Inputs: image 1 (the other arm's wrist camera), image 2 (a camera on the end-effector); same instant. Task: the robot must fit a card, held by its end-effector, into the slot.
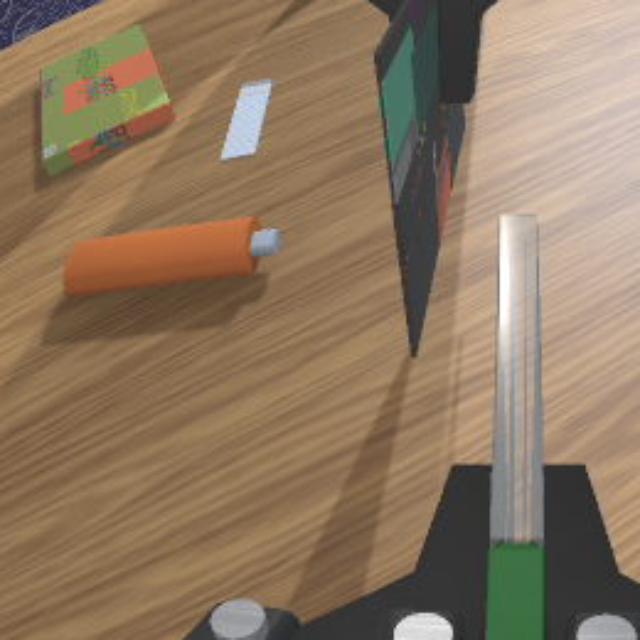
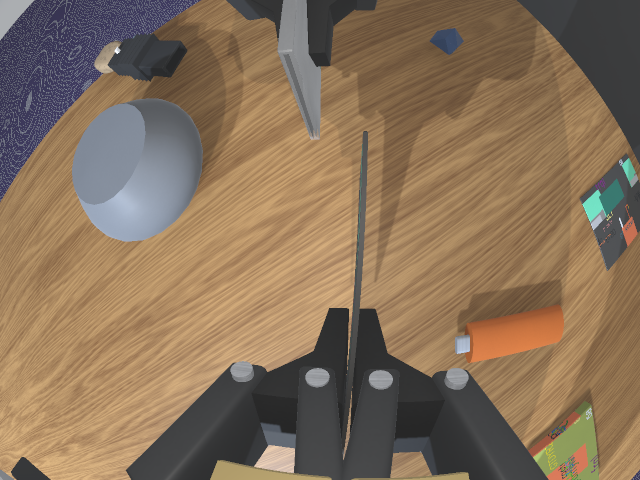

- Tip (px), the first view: (396, 227)
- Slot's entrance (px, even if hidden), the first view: (519, 381)
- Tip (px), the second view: (362, 162)
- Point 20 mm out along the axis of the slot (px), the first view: (519, 273)
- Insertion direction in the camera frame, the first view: [-0.06, 0.73, -0.68]
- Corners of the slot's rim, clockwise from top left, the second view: (284, 56), (289, 56), (316, 137), (312, 137)

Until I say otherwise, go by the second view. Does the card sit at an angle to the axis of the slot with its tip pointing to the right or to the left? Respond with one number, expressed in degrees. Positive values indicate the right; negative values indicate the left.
2.0

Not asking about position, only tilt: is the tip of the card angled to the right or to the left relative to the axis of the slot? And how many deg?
Right, 2.0°

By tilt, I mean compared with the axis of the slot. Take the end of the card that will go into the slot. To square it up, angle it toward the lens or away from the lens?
Away from the lens

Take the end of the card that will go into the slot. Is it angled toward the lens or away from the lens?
Toward the lens

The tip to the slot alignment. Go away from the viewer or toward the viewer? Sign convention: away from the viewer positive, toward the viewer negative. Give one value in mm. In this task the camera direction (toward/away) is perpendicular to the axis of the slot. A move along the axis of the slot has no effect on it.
8.8

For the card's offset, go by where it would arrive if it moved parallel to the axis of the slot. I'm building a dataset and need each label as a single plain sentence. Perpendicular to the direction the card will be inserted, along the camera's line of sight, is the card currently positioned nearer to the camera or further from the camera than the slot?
It is positioned nearer to the camera.
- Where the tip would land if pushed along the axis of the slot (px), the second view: (360, 92)
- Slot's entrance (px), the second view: (304, 106)
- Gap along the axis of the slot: 22.2 mm
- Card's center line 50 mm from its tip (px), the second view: (351, 343)
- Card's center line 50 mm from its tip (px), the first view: (439, 88)
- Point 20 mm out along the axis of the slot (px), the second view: (302, 164)
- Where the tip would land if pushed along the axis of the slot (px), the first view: (376, 344)
